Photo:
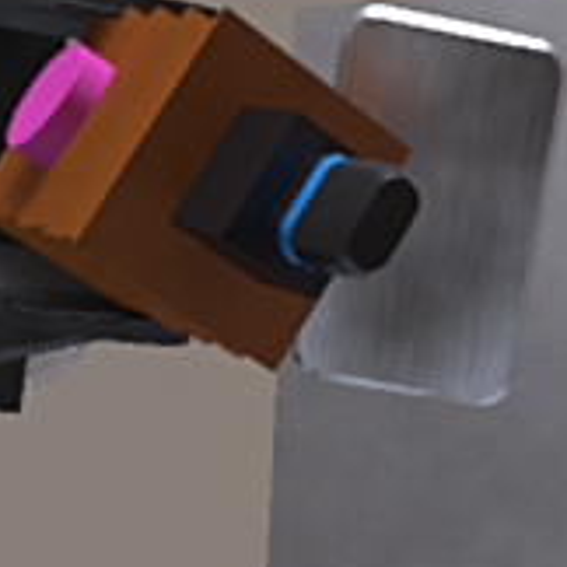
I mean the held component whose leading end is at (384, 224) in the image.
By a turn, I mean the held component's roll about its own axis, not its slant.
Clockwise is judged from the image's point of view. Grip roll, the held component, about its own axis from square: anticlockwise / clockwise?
clockwise
